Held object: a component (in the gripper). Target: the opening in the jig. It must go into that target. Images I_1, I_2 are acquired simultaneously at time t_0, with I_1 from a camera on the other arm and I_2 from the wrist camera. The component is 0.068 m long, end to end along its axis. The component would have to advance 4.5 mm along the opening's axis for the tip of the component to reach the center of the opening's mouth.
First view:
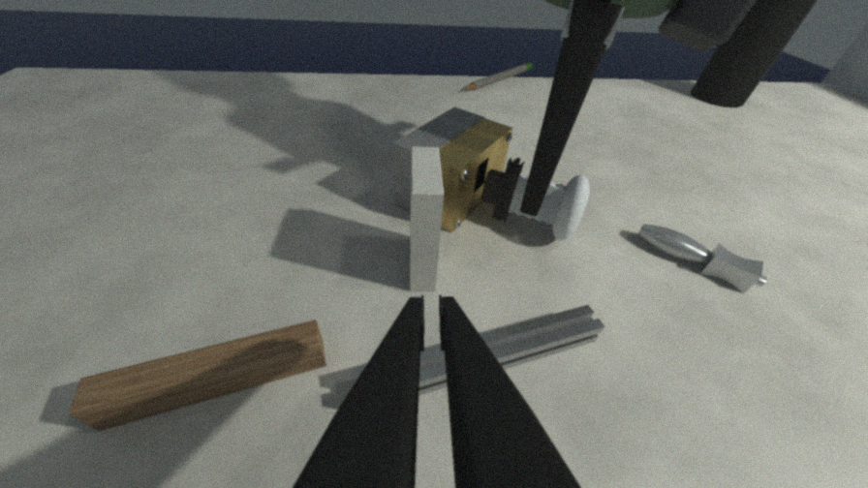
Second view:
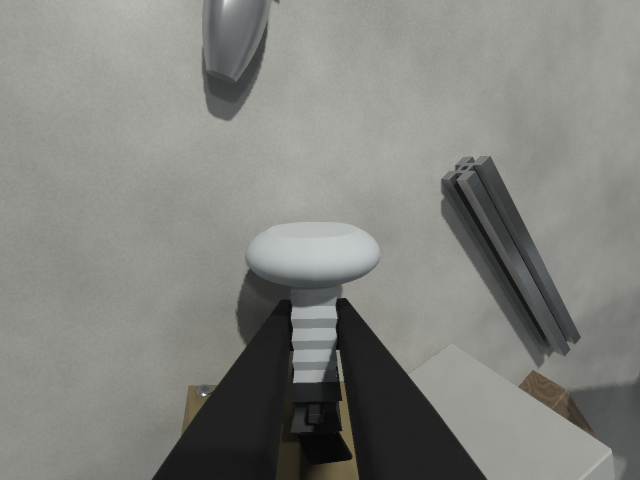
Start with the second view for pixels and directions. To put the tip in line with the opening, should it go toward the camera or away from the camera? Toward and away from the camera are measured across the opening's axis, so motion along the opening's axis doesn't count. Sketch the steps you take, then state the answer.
The second view: tip at (315, 412), opening at (319, 435)
The first view: tip at (485, 184), opening at (481, 175)
Let g be the gap along the axis, d the offset away from the second view's camera, and s the offset to the right in the second view
s ≈ -3.0 mm
In the second view it looks 6.7 mm out along the axis: 0.79 g + 0.61 d + 0.01 s = 6.7
In the first view it looks 4.9 mm across the axis (down is positive): 1.0 d + 0.08 s = 4.9
Solving: g = 4.6 mm, d = 5.1 mm
Final answer: toward
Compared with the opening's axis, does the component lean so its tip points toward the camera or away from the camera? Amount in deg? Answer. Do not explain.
6° away
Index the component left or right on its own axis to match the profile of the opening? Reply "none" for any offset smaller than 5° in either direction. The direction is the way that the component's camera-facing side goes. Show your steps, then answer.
Across its tip, its midline runs from (296, 413) to (335, 412)
Matched to the opening, that would run from (297, 418) to (333, 408)
So it's rolled about 20° left
Final answer: right
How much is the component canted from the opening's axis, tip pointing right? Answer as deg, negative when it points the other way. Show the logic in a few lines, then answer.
Tip at (315, 412)
50 mm back along its center line: (313, 282)
If it were straight, that would be at (345, 282)
The difference has a component of 30.5 px left
At about 2.99 px/mm, that's 30.5 / 2.99 = 10.2 mm
Its tail end leans asin(10.2 / 50) = 12° that way, so its tip points right
Final answer: 12
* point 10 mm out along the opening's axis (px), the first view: (493, 180)
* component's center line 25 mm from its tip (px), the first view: (519, 193)
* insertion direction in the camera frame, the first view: [-0.82, -0.43, 0.38]
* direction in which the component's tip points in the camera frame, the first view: [-0.93, -0.30, 0.22]
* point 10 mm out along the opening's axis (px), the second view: (325, 410)
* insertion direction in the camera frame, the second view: [-0.20, 0.97, 0.16]
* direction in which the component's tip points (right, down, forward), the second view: [0.02, 0.97, 0.22]
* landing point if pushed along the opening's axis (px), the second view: (313, 423)
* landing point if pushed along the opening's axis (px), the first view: (480, 182)
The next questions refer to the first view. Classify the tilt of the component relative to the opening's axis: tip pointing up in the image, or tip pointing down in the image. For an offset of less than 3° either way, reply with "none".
down
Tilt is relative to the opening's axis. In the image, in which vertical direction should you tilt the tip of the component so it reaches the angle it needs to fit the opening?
Up
